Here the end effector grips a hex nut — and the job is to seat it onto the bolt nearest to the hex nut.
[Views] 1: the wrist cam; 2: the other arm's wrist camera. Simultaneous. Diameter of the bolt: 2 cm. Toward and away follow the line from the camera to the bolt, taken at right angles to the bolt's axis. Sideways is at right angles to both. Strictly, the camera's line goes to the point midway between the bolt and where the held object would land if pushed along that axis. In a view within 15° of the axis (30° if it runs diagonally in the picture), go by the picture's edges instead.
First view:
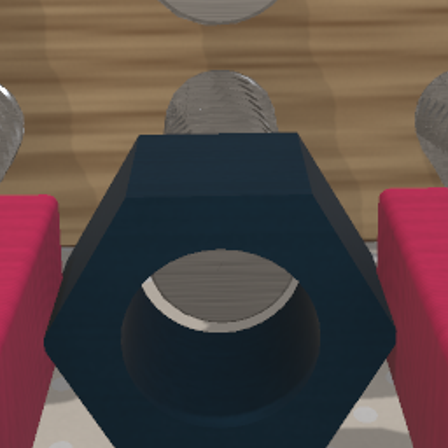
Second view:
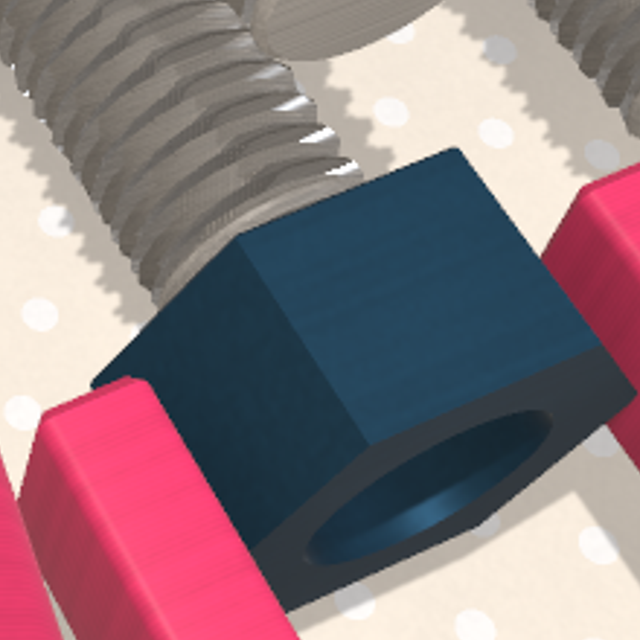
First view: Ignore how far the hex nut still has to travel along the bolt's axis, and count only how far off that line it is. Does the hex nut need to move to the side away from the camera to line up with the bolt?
Yes
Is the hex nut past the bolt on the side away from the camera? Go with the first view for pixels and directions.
No
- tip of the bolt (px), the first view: (222, 256)
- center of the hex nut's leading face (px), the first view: (219, 257)
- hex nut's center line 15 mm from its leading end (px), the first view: (220, 329)
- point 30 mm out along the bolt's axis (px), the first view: (226, 418)
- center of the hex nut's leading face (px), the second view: (300, 293)
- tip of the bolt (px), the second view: (273, 264)
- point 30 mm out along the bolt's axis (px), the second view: (503, 615)
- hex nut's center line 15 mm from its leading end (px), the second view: (412, 465)
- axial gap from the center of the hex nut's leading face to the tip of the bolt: 3.7 mm
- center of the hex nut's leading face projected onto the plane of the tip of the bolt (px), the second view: (274, 253)
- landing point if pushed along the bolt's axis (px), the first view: (219, 242)
